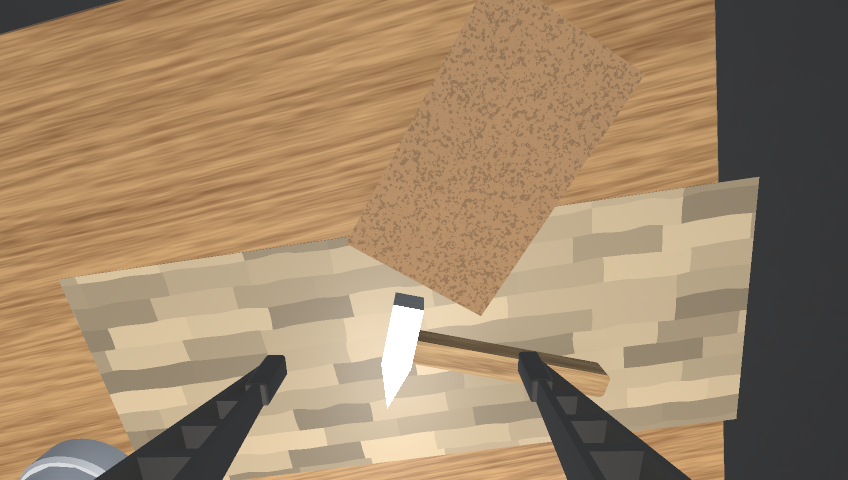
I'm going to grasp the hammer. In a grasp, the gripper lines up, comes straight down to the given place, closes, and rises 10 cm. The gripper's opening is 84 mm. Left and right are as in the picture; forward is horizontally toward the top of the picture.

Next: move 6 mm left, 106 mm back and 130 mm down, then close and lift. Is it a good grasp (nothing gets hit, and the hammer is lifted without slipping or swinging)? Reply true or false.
true
